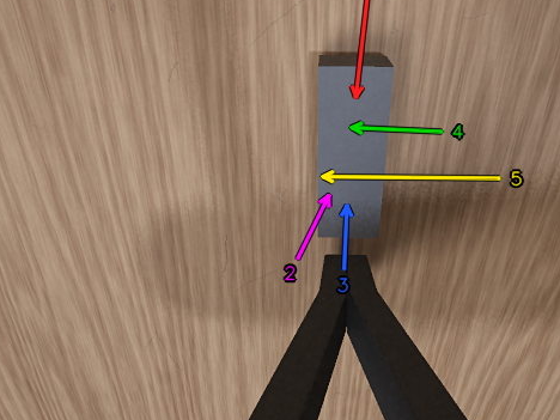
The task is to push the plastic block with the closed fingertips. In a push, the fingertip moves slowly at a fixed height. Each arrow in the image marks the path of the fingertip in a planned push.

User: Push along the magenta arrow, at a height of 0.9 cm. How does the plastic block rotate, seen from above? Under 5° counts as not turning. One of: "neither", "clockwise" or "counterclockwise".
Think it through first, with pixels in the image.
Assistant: The push goes from (297, 258) to (328, 195).
In the image, it goes mostly up.
The center of mass is at (350, 151).
The push's line passes through the center of mass.
Pushing up, through the center of mass, slides it with almost no turn.
Answer: neither
